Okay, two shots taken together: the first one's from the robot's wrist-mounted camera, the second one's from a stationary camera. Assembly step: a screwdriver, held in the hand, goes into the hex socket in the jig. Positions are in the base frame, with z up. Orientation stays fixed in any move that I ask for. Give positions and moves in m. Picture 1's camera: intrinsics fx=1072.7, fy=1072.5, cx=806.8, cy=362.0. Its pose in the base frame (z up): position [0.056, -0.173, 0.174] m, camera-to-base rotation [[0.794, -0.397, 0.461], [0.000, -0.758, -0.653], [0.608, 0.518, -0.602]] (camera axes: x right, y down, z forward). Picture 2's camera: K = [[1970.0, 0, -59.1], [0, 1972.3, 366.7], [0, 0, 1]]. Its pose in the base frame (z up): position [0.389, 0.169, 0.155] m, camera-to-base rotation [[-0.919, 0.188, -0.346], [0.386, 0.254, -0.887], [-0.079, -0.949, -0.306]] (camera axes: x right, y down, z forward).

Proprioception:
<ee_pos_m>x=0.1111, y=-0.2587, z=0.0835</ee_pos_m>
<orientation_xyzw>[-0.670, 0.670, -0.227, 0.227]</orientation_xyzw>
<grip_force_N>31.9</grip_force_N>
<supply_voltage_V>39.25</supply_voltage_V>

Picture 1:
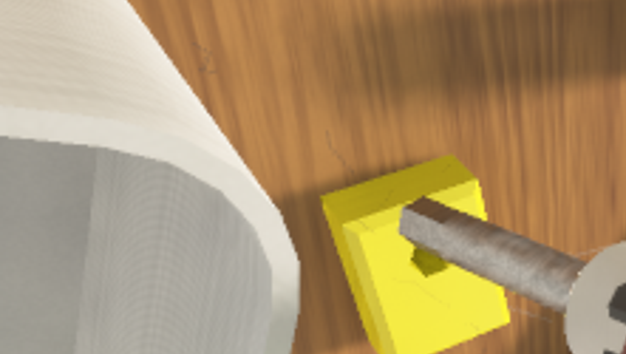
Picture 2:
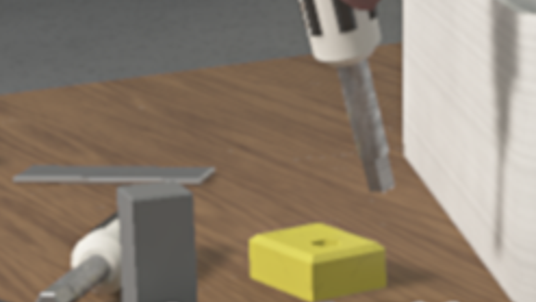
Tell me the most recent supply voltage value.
39.25 V
